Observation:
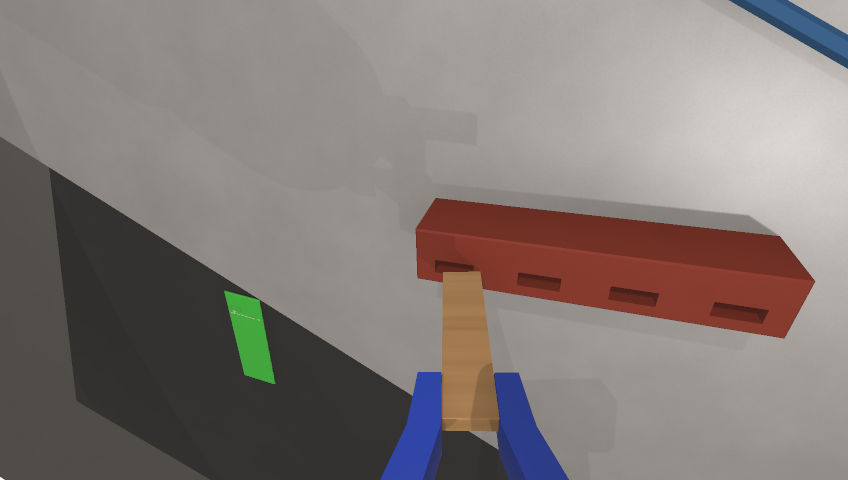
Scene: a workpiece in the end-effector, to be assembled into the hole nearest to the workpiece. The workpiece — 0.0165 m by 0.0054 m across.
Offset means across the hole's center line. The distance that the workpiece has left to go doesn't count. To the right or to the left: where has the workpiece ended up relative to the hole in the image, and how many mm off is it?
To the right, 4.5 mm
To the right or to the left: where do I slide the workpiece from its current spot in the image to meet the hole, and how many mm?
To the left, 4.5 mm
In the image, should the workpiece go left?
Yes
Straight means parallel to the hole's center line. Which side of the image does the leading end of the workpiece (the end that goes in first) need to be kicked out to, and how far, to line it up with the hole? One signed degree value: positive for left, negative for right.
-13.5°
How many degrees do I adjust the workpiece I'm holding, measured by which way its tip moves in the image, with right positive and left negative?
13.5°
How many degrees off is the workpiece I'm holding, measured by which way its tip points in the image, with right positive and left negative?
-13.5°
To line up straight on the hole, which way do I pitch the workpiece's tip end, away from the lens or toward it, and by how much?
Toward the lens, 6.1°
